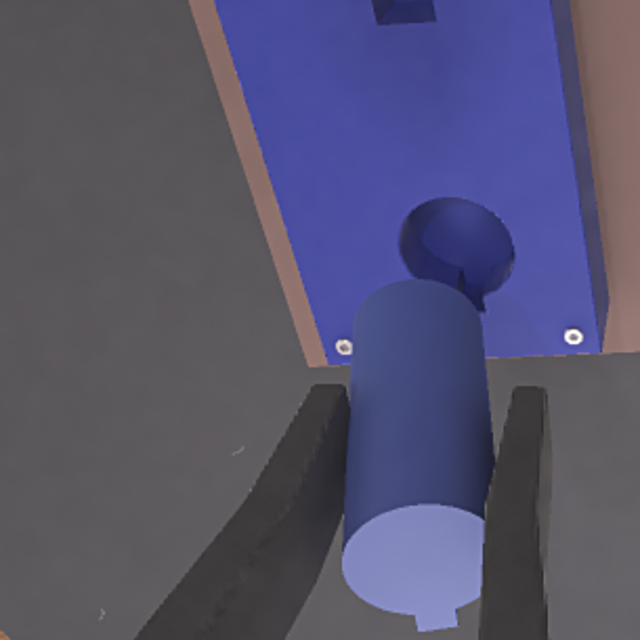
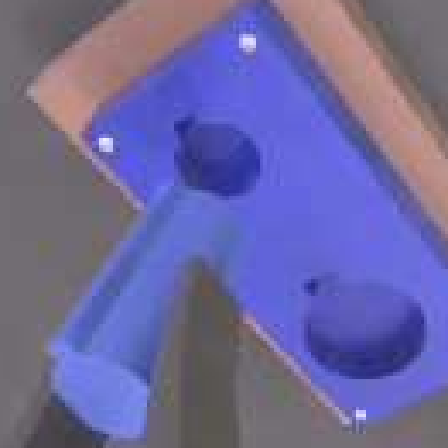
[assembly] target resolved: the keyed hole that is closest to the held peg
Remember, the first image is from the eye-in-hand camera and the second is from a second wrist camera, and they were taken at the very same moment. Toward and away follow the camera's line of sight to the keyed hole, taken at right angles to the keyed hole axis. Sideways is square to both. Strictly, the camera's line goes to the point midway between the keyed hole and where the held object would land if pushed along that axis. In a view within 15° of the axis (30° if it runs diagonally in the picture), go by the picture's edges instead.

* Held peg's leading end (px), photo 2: (206, 229)
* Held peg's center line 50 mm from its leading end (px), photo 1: (423, 521)
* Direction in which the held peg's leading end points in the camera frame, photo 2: [0.22, -0.63, 0.74]

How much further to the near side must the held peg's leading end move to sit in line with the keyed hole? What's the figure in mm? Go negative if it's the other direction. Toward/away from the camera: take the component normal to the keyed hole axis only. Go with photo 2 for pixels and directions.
0.3
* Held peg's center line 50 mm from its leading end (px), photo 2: (123, 368)
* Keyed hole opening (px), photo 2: (218, 163)
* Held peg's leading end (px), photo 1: (418, 332)
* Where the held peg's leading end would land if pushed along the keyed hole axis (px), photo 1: (451, 243)

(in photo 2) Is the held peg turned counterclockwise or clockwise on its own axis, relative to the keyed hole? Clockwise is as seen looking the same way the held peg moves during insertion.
Clockwise

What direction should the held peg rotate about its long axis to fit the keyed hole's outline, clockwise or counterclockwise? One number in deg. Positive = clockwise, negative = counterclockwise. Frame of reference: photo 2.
-4
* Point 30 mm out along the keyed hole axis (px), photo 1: (427, 328)

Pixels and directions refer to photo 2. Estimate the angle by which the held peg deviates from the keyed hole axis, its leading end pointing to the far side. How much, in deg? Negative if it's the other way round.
-8
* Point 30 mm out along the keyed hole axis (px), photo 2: (202, 219)
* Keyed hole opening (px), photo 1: (456, 249)

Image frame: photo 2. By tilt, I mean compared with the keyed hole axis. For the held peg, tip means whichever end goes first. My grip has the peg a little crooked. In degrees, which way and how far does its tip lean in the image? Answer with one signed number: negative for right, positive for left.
-10°

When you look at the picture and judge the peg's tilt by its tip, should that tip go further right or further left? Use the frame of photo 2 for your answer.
The tip should go further left.
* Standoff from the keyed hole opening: 33.4 mm
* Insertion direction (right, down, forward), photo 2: [0.01, -0.60, 0.80]
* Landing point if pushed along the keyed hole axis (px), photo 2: (223, 166)

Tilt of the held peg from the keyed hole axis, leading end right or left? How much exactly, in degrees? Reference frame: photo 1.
Left, 12°

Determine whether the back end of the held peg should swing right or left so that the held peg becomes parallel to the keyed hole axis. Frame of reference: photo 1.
Left
